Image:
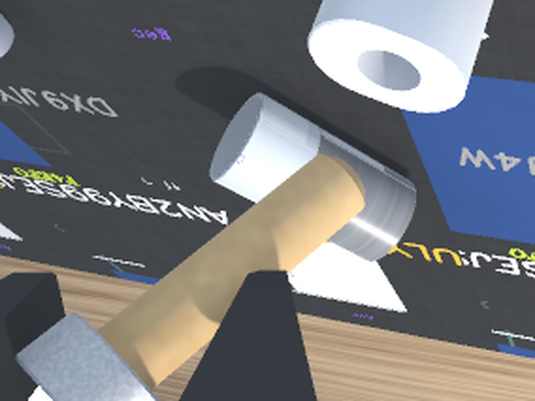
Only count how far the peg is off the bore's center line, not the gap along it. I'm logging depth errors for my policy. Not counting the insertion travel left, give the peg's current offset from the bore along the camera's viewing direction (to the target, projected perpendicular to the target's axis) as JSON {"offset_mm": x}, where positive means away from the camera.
{"offset_mm": -3}
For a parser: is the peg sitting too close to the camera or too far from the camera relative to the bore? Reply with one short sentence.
It is too close to the camera.
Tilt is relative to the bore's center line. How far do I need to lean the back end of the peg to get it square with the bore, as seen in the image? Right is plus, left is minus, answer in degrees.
28°
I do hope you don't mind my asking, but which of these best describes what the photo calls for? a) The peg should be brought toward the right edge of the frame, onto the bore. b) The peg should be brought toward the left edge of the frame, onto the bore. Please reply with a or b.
a
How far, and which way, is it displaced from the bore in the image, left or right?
1 mm left
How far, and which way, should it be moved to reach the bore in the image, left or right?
1 mm right
